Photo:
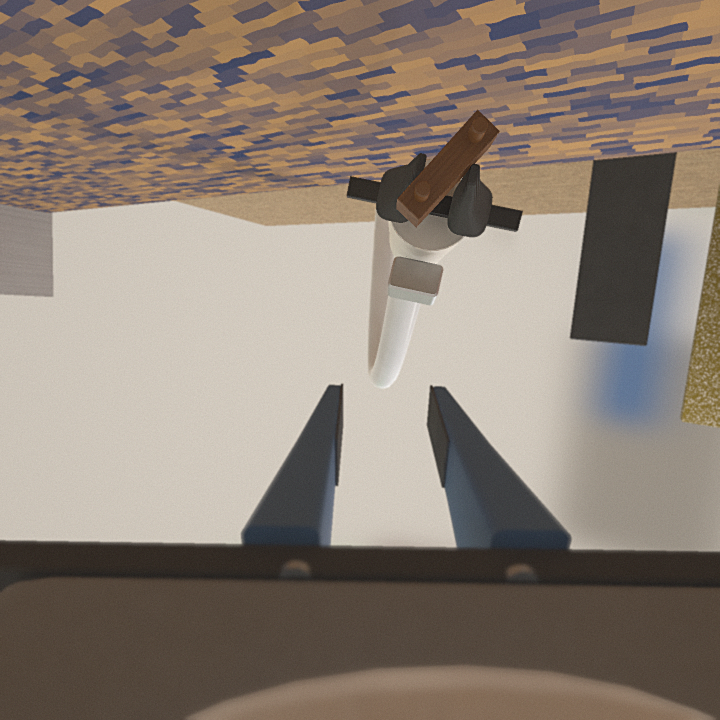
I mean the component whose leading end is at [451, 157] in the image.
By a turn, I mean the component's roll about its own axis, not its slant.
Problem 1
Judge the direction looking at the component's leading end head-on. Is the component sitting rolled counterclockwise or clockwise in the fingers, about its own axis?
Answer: clockwise

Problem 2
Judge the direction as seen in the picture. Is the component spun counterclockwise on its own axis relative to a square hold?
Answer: no
